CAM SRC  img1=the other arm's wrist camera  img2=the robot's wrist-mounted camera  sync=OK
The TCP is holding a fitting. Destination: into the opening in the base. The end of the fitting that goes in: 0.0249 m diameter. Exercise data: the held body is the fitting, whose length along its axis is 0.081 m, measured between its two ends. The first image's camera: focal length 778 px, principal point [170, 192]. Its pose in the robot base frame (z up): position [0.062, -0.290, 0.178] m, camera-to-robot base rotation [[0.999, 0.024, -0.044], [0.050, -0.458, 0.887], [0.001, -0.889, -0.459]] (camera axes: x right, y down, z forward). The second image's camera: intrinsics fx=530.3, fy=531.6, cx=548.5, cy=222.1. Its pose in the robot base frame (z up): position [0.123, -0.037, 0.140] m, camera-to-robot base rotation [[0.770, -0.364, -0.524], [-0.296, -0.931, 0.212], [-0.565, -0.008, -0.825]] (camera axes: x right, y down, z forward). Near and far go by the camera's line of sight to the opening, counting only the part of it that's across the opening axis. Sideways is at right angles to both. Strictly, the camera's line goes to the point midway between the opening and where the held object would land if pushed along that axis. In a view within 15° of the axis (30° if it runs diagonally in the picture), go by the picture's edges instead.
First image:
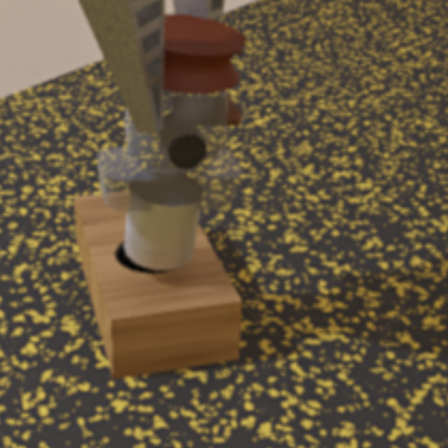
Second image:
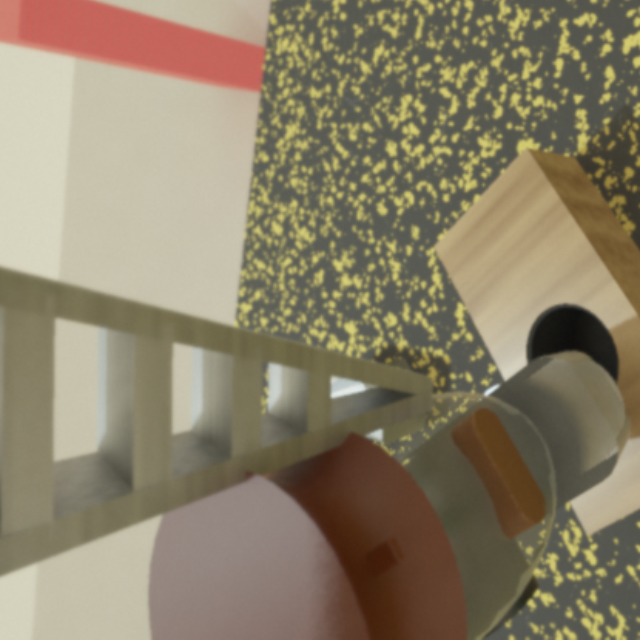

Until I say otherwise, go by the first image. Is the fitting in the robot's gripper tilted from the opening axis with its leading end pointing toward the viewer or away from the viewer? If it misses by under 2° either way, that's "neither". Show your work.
If it were straight, the fitting would be seen about 58° from end-on
It's seen about 55° from end-on
Its back end leans 58 - 55 = 3° toward the viewer, so its leading end points away from the viewer
=> away
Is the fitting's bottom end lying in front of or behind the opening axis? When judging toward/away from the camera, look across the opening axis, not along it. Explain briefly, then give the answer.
The first image: leading end at [158, 250], opening at [152, 252]
The second image: leading end at [576, 406], opening at [569, 358]
Let g be the gap along the axis, d the offset away from the first image's camera, and s the offset to the right in the first image
s ≈ 2.4 mm
In the first image it looks 0.9 mm out along the axis: 0.85 g + 0.53 d = 0.9
In the second image it looks 10.8 mm across the axis (down is positive): -1.0 d - 0.01 s = 10.8
Solving: g = 7.8 mm, d = -10.8 mm
=> in front
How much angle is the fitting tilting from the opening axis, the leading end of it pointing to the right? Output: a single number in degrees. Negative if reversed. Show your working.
Leading end at [158, 250]
50 mm back along its center line: [175, 124]
If it were straight, that would be at [157, 119]
The difference has a component of 17.9 px to the right
At about 3.07 px/mm, that's 17.9 / 3.07 = 5.8 mm
Its back end leans asin(5.8 / 50) = 7° that way, so its leading end points to the left
=> -7
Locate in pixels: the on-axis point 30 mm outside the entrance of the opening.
[151, 181]
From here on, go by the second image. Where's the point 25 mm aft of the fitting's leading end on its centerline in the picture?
[523, 445]
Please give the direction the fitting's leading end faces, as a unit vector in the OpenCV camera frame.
[0.45, 0.01, 0.89]
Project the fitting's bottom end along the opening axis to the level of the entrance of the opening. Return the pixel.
[592, 397]
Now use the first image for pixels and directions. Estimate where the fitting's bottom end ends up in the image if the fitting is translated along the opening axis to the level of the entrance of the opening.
[158, 268]
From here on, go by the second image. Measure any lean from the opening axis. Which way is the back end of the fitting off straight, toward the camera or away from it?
Toward the camera, by 6°.
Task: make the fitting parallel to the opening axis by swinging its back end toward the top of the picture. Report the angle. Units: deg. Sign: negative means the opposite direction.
+4
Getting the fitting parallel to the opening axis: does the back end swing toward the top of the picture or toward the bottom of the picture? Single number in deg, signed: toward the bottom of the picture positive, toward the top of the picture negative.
-4
